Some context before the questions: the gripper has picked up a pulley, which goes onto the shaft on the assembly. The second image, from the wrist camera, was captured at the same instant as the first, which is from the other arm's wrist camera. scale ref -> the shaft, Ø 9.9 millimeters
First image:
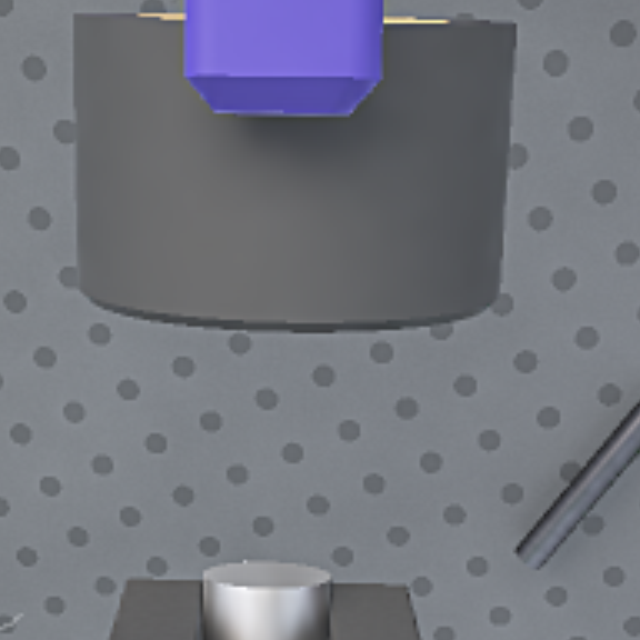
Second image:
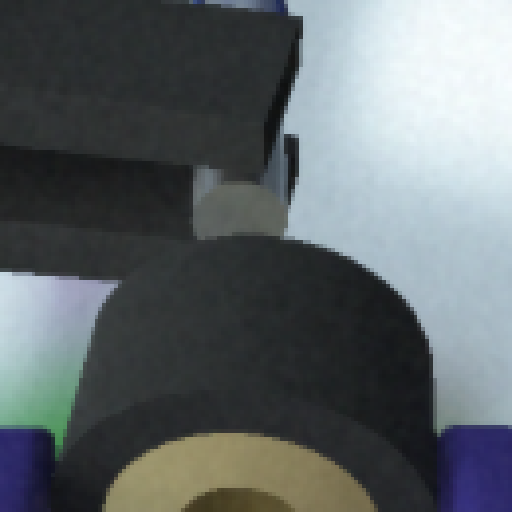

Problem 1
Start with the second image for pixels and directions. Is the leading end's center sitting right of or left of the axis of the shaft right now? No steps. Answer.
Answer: right
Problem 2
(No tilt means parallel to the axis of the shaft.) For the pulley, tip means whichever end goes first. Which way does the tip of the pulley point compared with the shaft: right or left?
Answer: Right
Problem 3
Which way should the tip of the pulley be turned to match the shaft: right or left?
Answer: Left
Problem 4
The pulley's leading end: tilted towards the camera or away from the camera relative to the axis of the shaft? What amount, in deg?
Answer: 0 degrees
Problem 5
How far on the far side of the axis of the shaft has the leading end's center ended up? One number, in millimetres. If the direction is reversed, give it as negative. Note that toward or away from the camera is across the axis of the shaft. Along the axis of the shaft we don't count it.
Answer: 1.1
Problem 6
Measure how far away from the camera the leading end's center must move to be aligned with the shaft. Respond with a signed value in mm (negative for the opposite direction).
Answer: -1.1
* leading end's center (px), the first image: (288, 297)
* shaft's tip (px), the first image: (267, 574)
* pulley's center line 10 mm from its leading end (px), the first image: (291, 159)
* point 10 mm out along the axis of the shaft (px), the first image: (269, 445)
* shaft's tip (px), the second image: (239, 221)
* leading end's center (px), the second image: (260, 366)
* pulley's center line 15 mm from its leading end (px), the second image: (246, 488)
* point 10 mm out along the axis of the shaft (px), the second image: (239, 282)
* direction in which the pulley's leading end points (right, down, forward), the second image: [0.09, -0.60, 0.79]
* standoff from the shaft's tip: 20.9 mm
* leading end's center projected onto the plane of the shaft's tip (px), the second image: (258, 230)
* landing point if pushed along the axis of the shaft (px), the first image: (281, 570)
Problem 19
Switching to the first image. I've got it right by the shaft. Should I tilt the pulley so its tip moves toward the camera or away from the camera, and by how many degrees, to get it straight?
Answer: Tip toward the camera, 5°
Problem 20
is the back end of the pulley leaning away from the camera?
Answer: no
